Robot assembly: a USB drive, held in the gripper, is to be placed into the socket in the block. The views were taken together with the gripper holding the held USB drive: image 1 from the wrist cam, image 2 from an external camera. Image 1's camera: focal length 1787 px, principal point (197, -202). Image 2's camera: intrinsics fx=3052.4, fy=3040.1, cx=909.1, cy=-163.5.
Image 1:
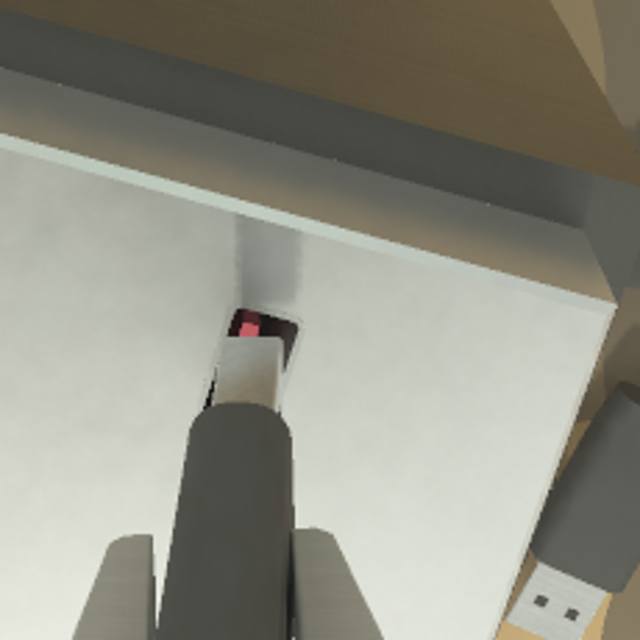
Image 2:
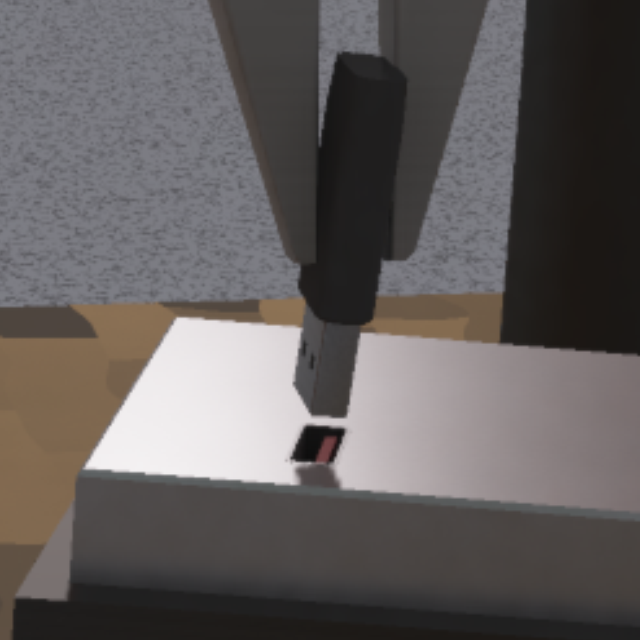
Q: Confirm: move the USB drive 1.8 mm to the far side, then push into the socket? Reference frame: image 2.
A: Not yet. Swing the USB drive's rear end 4 degrees left and 3 degrees to the near side, pivoting on its leading end. Twist it 18 degrees clockwise, as seen from its rear end. Then make that move, and push it straight in.
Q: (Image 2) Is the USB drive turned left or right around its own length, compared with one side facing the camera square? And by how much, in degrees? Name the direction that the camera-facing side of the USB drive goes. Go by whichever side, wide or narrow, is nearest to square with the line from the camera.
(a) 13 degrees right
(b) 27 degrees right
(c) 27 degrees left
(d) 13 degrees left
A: a
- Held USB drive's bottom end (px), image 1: (254, 407)
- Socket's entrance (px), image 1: (245, 386)
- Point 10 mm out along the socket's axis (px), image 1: (247, 458)
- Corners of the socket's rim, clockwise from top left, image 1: (236, 305), (300, 323), (254, 465), (190, 447)
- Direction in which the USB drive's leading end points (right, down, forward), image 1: [0.09, -0.23, 0.97]
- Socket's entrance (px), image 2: (318, 444)
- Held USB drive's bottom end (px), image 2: (319, 402)
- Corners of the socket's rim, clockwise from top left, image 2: (304, 424), (347, 428), (333, 464), (288, 461)
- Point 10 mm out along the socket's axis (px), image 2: (324, 365)
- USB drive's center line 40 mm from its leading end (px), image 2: (369, 80)
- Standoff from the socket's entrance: 6.0 mm
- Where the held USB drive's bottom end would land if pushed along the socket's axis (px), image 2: (315, 449)
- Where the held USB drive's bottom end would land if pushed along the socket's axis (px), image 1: (252, 365)
